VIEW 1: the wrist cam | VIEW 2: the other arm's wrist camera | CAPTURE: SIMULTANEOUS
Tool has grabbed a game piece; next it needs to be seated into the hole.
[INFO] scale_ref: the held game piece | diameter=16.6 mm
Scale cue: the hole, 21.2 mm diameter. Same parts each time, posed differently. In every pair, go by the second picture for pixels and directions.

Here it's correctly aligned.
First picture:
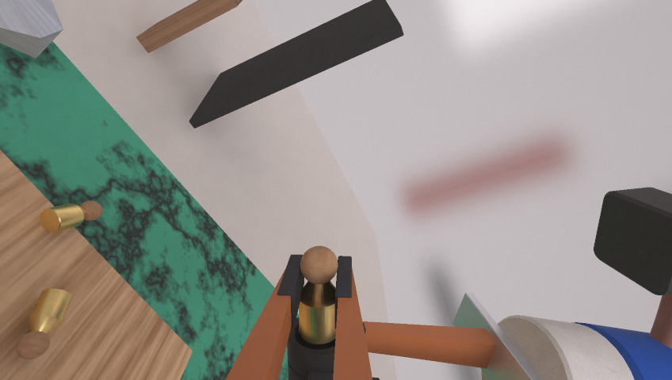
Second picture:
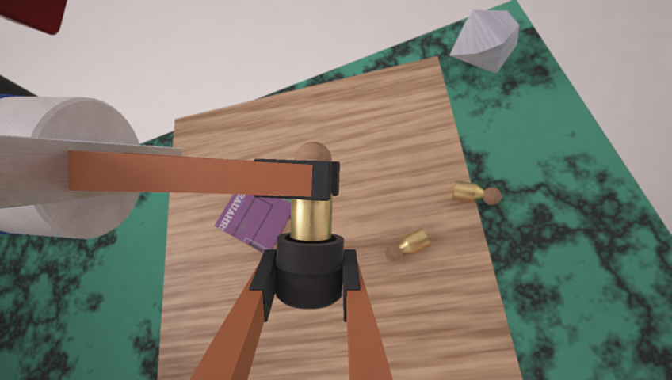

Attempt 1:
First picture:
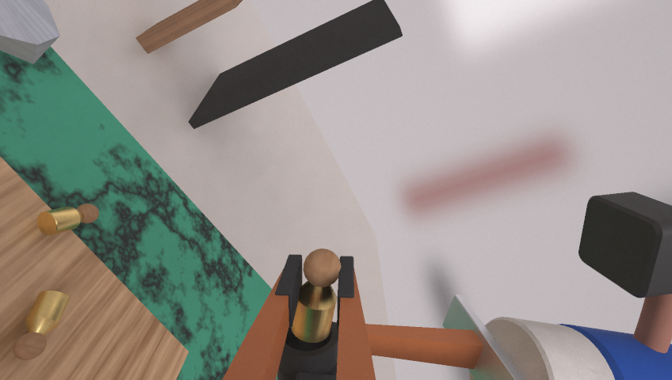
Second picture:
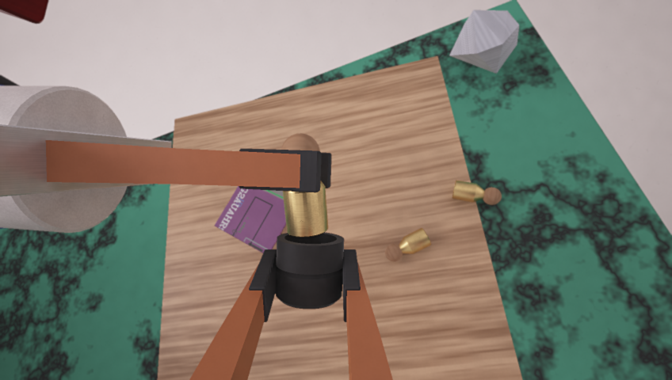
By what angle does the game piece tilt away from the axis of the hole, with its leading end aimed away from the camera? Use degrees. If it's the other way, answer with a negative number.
8.2
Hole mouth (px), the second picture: (310,237)

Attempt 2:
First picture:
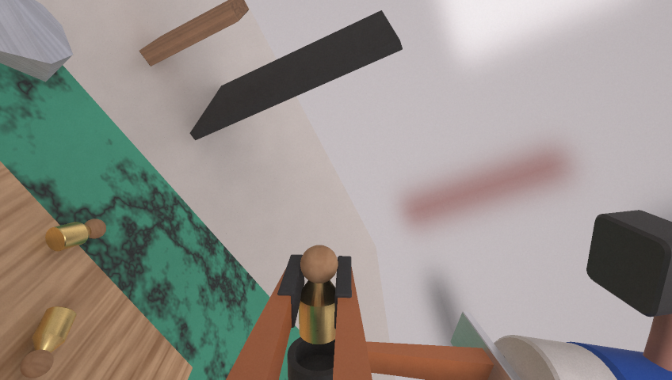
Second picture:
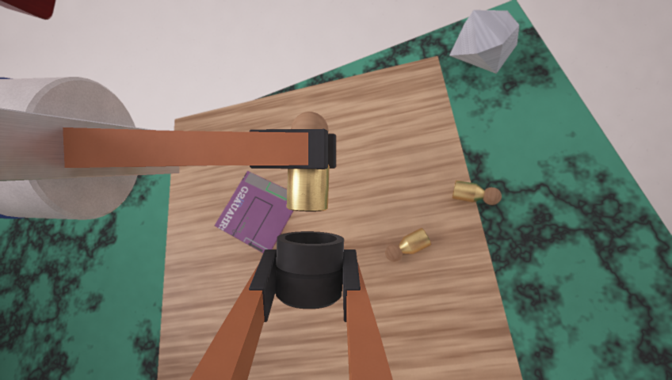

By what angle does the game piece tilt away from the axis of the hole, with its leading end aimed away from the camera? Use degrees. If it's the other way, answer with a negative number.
0.0
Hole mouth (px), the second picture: (310,237)
